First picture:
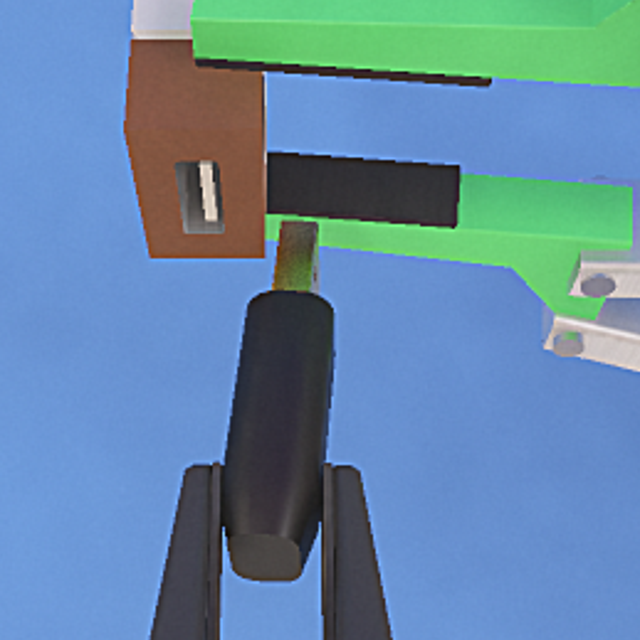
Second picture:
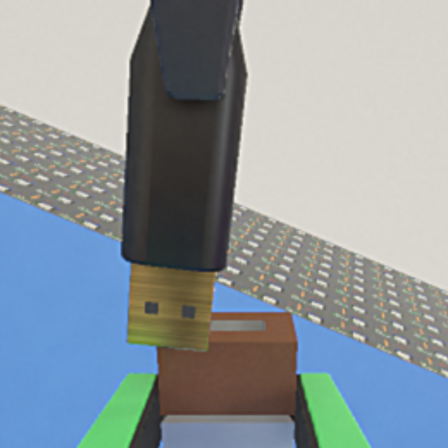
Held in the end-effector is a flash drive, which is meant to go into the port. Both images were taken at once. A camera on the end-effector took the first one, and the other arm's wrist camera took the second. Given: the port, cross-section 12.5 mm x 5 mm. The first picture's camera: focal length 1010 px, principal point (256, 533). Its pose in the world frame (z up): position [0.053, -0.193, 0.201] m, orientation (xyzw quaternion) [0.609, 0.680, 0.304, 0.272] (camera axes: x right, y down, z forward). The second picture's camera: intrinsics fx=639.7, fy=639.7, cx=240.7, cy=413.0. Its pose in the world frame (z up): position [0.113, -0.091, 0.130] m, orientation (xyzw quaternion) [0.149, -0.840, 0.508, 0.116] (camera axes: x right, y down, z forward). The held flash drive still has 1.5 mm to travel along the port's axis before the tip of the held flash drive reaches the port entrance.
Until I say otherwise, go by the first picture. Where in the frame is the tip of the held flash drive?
(301, 255)
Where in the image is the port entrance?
(200, 199)
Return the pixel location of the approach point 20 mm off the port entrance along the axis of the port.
(194, 345)
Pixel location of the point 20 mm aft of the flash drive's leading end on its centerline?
(285, 384)
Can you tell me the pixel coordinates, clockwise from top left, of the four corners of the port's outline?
(173, 161), (218, 161), (225, 233), (184, 233)
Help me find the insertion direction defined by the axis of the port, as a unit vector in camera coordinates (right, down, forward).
[0.01, -0.93, 0.37]
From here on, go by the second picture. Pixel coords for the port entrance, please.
(227, 325)
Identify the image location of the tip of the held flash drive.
(167, 343)
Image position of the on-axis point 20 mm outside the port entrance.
(226, 201)
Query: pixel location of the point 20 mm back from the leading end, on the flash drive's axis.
(178, 204)
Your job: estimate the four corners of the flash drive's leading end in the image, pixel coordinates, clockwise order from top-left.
(128, 335), (207, 343), (207, 352), (125, 344)
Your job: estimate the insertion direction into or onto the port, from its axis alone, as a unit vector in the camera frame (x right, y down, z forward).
[0.00, 0.89, 0.47]
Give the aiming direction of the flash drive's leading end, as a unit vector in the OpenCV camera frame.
[-0.12, 0.92, 0.38]
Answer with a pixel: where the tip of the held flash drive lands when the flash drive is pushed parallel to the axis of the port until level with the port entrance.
(168, 353)
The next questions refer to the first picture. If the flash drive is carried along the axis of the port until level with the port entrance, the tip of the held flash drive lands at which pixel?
(301, 245)
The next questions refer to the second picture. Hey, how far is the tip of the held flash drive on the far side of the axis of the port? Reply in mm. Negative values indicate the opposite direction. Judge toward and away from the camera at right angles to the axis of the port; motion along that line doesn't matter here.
-11
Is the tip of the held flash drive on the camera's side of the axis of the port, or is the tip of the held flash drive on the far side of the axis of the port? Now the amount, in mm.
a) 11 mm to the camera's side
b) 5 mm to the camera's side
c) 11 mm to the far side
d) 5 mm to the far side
a
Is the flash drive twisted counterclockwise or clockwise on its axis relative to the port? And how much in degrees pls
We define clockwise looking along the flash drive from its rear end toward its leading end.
3° counterclockwise
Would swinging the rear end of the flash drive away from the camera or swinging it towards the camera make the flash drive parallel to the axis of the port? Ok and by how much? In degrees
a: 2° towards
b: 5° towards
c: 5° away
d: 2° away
b
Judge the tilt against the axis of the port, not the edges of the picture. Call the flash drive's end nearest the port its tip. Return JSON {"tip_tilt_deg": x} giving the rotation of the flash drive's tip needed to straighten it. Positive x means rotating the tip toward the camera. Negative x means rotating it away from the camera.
{"tip_tilt_deg": -5}
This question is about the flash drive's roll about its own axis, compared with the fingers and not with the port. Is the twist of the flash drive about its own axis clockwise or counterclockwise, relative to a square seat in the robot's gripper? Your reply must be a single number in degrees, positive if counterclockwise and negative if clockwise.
4
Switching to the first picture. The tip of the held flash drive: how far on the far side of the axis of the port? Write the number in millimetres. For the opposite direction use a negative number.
8
